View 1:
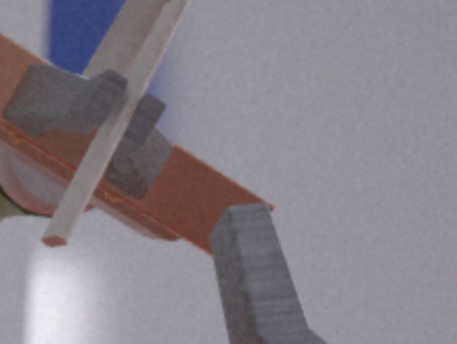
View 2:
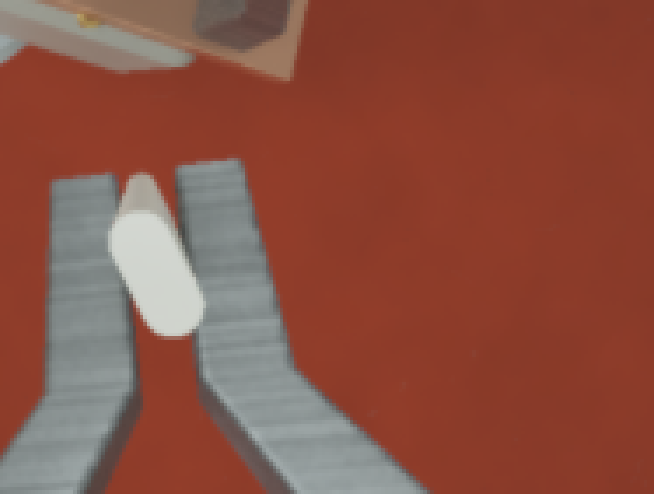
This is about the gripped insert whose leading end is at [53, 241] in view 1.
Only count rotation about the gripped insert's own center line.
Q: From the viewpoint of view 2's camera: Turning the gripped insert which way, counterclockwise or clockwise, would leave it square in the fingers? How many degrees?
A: 21° clockwise
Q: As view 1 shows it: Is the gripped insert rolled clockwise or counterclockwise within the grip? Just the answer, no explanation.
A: clockwise
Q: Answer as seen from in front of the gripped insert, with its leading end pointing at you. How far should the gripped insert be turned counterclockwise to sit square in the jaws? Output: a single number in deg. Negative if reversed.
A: 21
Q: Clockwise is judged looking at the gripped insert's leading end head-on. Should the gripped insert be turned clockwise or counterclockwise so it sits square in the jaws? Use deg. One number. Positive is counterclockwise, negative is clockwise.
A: 21
